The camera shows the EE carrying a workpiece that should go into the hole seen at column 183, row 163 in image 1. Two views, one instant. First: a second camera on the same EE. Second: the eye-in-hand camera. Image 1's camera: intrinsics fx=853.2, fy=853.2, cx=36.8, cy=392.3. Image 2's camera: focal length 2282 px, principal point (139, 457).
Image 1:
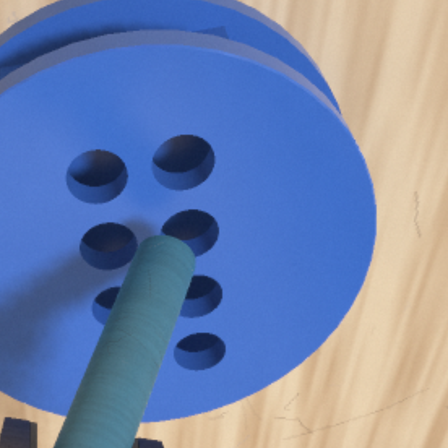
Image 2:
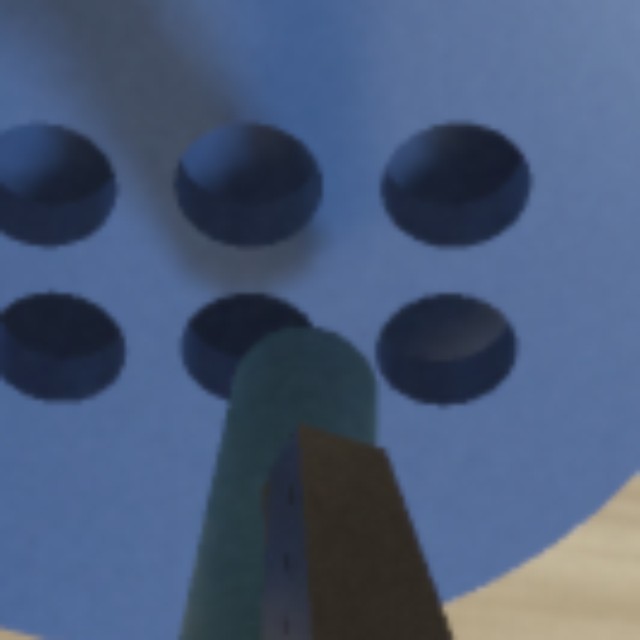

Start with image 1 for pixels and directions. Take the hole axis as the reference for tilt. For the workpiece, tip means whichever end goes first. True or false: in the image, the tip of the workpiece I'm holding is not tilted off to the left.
True
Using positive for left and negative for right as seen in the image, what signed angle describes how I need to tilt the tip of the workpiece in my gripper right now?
20°
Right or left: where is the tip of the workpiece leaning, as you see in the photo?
right
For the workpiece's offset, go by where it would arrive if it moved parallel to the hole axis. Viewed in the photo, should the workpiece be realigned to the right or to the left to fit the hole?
Right
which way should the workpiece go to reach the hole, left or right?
right
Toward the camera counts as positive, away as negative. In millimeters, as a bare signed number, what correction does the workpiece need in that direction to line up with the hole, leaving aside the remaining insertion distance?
12
